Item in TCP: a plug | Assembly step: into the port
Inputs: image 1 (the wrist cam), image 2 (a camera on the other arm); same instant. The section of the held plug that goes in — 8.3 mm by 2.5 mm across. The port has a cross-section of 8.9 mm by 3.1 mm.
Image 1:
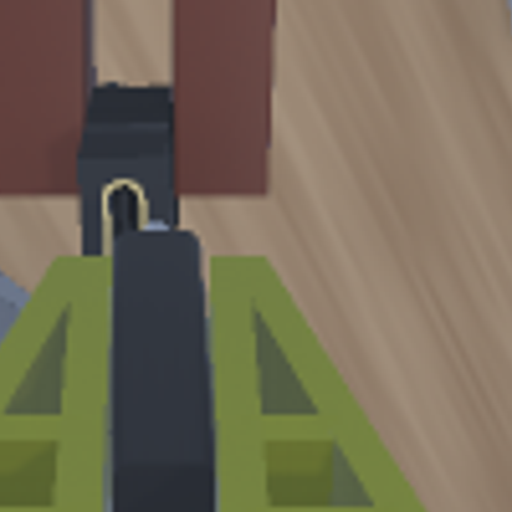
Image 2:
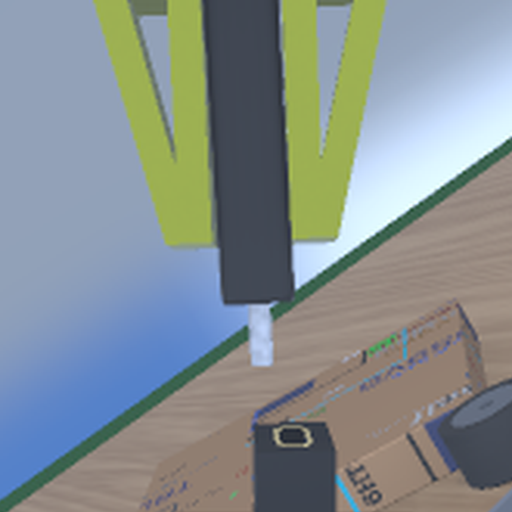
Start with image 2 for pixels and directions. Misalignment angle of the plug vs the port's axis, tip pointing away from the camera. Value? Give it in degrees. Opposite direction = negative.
-6.5
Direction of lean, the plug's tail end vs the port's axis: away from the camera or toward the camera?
away
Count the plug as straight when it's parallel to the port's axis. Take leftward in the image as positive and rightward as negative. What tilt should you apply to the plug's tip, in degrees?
3.1°
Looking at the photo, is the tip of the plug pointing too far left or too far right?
It's pointing too far right.
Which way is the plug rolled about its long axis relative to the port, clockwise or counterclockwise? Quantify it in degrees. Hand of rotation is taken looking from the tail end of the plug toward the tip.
2.1° clockwise
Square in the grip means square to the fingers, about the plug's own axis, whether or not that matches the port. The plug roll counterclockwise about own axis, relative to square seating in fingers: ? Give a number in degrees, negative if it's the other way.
0.5
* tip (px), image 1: (156, 258)
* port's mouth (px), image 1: (125, 226)
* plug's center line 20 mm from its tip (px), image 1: (159, 370)
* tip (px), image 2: (262, 363)
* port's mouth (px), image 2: (292, 436)
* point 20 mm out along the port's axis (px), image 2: (292, 261)
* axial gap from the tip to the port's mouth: 8.6 mm
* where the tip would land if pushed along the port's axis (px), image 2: (263, 437)
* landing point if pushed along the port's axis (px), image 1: (159, 224)
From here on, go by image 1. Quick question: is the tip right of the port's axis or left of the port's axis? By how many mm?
3.4 mm right
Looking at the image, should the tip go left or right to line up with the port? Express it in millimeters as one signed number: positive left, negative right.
3.4
